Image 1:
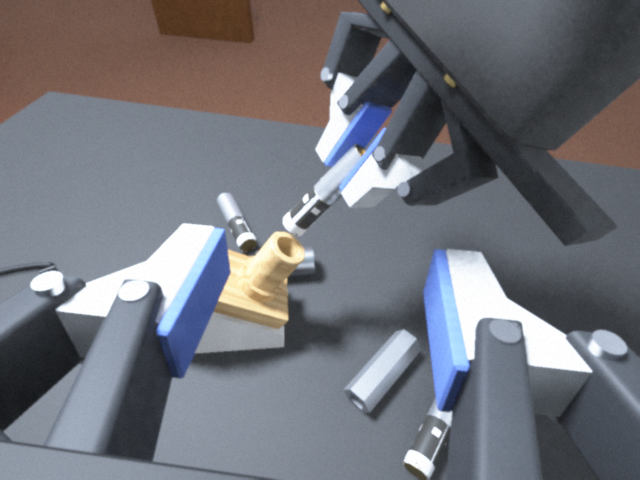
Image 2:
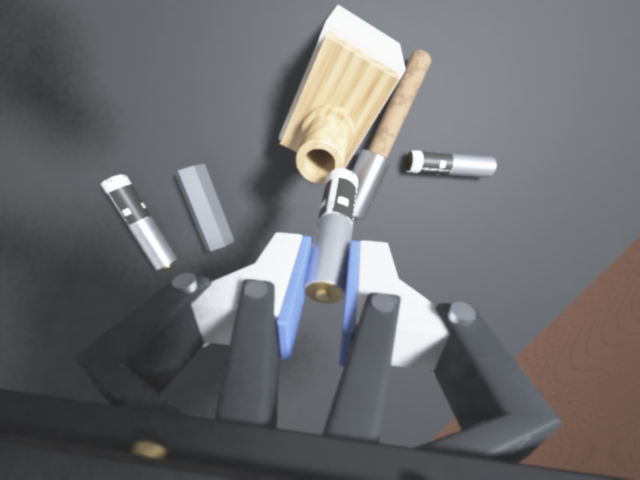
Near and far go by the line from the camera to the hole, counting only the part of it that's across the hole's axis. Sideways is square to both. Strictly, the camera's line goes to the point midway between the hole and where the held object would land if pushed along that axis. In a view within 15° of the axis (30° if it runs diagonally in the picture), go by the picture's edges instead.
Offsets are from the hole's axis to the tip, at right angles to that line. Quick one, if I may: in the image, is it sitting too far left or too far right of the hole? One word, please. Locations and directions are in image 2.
right

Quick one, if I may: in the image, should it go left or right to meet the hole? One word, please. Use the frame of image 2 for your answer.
left

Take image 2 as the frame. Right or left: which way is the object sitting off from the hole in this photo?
right

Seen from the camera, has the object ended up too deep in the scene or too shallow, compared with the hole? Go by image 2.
Too deep

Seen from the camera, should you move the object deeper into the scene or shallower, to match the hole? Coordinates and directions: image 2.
Shallower

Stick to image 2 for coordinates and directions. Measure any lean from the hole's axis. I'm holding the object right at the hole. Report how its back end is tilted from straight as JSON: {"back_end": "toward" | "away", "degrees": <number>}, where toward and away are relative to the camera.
{"back_end": "away", "degrees": 7}
